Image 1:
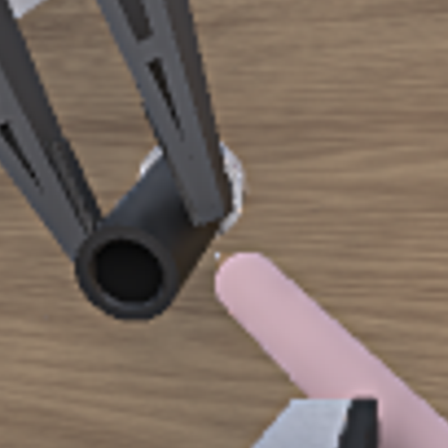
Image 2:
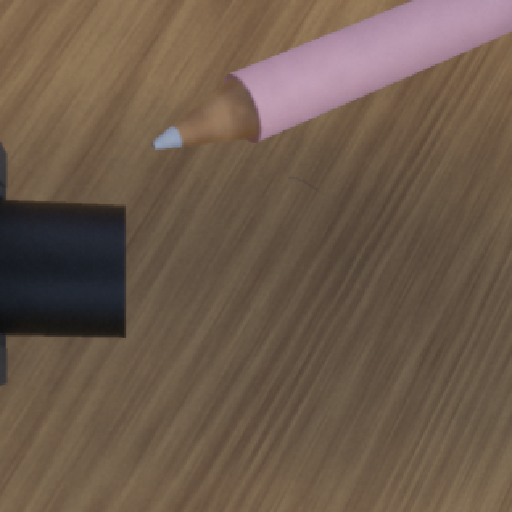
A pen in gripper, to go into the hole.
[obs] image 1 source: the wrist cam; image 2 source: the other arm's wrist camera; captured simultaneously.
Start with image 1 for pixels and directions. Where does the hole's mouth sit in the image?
(126, 274)
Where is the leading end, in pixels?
(217, 254)
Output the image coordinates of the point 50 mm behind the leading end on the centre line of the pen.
(361, 397)
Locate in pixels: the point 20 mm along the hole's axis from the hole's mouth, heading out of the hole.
(81, 333)
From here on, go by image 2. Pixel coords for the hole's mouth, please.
(125, 272)
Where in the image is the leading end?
(153, 146)
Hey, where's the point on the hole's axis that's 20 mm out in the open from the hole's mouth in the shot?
(300, 278)
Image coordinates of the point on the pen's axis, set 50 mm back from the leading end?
(484, 7)
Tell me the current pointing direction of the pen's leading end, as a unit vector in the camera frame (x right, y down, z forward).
[-0.80, 0.47, -0.36]
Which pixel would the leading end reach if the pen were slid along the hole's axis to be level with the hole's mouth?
(125, 144)
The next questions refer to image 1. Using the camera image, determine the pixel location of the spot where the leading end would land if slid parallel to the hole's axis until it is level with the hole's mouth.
(222, 246)
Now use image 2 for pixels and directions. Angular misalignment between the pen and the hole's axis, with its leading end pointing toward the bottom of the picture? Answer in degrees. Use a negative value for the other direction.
25
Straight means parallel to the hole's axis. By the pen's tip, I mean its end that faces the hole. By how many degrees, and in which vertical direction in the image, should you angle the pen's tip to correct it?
25° up
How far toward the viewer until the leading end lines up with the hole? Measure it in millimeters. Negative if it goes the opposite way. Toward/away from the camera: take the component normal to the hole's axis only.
4.4
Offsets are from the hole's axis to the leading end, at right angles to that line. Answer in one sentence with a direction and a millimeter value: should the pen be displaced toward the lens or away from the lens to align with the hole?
It should be displaced 4.4 mm toward the lens.
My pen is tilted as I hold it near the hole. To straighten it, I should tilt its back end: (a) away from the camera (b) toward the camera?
b
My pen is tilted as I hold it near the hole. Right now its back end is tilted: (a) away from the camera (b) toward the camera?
a
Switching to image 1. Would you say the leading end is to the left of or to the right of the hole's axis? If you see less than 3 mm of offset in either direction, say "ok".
Right
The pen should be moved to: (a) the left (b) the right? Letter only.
a
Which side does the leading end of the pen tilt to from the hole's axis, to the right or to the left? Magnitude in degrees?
Left, 30°
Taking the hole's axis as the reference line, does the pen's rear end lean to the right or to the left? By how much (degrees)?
Right, 30°
